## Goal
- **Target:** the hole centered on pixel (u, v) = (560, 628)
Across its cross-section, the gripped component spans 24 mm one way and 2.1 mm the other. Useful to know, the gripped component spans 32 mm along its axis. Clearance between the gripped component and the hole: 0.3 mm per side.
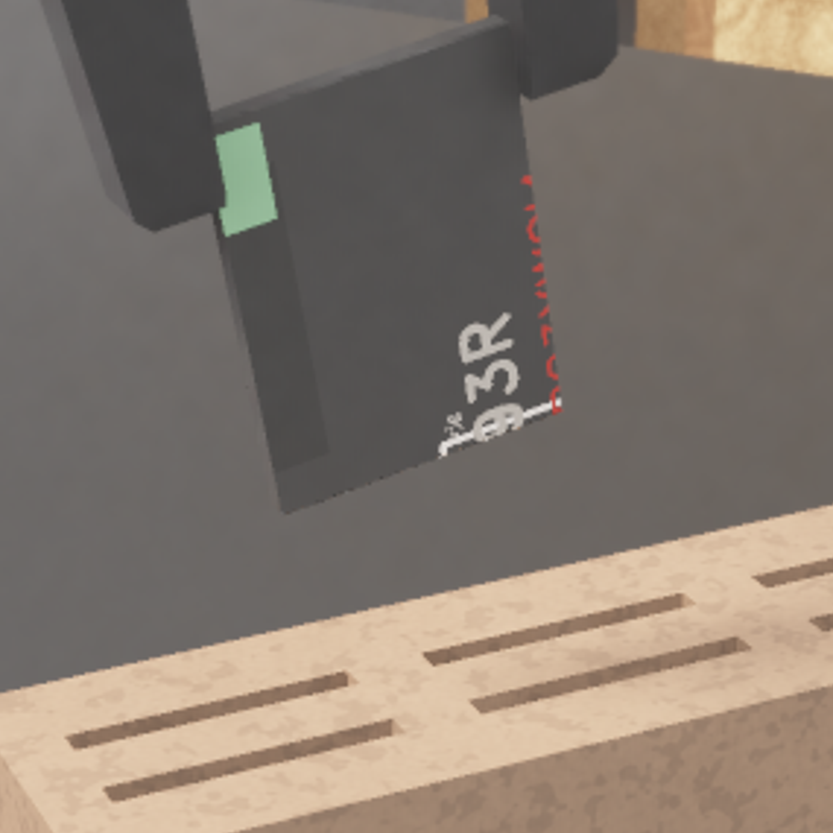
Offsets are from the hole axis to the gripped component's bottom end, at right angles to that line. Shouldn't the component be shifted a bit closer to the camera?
No

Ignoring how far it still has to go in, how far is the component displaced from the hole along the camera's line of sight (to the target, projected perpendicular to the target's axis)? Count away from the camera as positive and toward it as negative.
-10 mm

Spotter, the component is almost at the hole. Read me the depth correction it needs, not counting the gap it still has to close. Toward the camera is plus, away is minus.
-10 mm

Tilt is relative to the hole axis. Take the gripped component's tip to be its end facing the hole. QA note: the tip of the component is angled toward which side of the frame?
Right

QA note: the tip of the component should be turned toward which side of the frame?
Left

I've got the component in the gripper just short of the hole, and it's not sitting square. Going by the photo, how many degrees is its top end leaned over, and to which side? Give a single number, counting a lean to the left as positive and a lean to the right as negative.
7°

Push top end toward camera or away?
away

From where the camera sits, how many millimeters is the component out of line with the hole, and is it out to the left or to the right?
11 mm, to the left
